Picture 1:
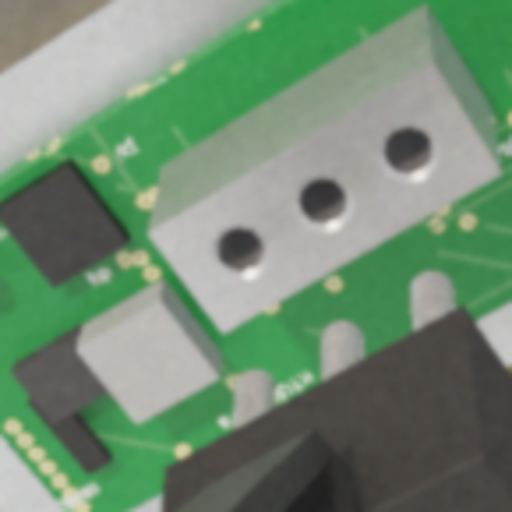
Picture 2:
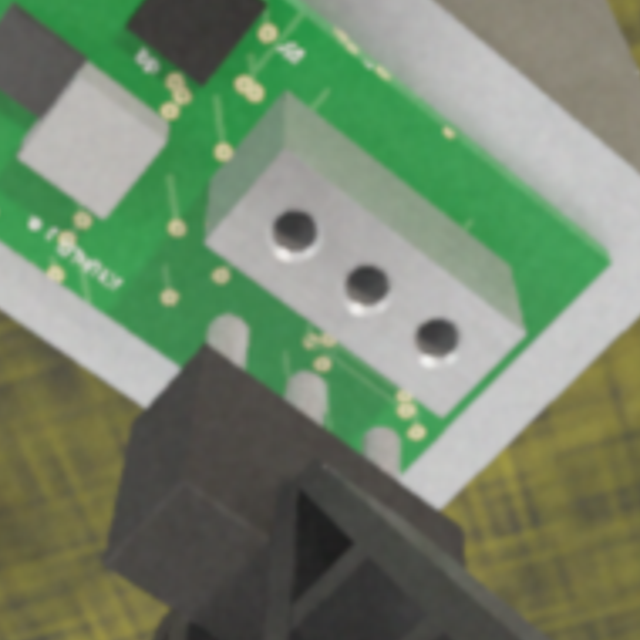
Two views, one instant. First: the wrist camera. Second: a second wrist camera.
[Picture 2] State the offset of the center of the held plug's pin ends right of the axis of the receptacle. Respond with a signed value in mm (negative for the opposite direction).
-5.5

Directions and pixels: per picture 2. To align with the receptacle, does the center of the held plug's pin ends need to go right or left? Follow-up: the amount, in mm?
right, 5.5 mm

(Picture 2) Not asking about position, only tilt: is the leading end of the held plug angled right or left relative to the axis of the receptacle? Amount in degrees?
right, 2.3 deg

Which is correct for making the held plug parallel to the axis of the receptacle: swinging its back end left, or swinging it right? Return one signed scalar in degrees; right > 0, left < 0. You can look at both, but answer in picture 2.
2.3

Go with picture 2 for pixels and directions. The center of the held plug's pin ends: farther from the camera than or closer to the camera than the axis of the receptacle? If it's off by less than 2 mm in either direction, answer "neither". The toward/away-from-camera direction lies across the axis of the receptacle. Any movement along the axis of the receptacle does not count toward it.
farther

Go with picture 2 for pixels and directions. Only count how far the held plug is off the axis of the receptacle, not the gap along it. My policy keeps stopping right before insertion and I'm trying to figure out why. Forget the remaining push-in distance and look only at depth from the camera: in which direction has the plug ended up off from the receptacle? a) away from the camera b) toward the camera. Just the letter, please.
a

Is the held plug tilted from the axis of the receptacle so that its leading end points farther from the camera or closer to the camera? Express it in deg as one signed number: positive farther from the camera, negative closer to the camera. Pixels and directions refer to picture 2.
-1.3
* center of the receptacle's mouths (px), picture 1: (323, 203)
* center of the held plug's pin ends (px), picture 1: (342, 339)
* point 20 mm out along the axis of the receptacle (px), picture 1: (320, 321)
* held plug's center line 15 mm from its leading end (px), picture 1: (344, 449)
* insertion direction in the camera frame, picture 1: [0.01, -0.57, 0.82]
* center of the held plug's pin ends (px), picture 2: (305, 389)
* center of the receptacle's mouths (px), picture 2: (367, 289)
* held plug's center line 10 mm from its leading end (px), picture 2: (301, 455)
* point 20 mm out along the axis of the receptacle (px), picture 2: (376, 405)
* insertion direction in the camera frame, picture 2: [0.01, -0.57, 0.82]
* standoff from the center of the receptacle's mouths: 11.3 mm
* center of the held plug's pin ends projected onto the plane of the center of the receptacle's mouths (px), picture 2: (304, 325)
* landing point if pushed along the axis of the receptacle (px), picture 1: (342, 272)

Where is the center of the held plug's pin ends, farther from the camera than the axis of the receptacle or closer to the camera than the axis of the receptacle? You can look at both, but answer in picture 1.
farther

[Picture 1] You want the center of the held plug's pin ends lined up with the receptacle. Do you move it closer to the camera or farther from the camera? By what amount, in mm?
closer, 6.1 mm

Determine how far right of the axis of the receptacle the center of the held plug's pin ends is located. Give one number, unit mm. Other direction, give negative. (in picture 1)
1.6

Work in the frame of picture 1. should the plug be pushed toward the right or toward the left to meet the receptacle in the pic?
toward the left
